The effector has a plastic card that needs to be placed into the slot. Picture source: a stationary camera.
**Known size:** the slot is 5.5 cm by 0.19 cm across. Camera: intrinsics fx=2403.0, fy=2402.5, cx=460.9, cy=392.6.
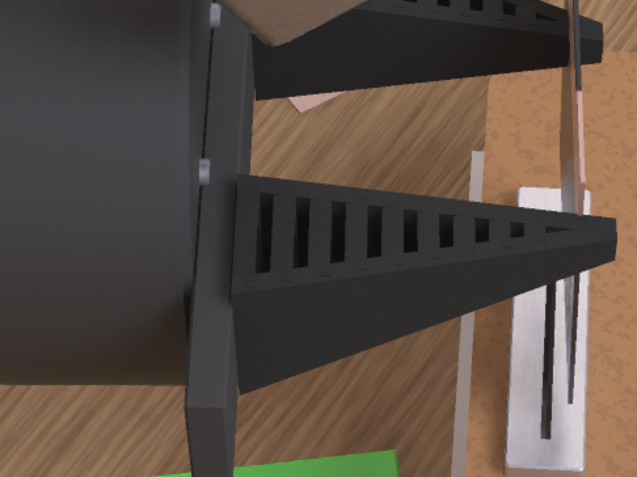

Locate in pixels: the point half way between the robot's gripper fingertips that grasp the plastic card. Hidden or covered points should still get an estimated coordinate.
[608, 137]
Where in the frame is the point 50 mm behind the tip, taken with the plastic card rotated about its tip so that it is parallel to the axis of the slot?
[582, 87]
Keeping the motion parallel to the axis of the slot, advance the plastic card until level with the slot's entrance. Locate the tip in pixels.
[562, 314]
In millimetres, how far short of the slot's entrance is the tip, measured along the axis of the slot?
12.9 mm
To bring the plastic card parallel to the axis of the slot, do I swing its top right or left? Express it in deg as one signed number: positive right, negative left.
1
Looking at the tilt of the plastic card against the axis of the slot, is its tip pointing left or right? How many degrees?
Right, 1 deg
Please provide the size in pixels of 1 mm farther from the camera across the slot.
4.1
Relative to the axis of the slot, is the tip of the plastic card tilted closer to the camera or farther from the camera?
Farther
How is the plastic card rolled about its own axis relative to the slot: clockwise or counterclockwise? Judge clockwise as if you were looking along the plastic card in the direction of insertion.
Counterclockwise
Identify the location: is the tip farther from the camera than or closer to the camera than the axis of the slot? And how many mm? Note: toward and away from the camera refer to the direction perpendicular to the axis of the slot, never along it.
Farther, 2.0 mm
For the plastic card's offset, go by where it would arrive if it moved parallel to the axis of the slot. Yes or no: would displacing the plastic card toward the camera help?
Yes
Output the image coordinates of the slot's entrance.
[549, 321]
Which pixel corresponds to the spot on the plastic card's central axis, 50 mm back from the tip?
[571, 141]
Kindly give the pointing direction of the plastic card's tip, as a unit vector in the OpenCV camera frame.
[0.02, 0.39, 0.92]
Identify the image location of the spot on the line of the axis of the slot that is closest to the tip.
[553, 279]
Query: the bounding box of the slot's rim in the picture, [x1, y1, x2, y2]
[540, 213, 558, 437]
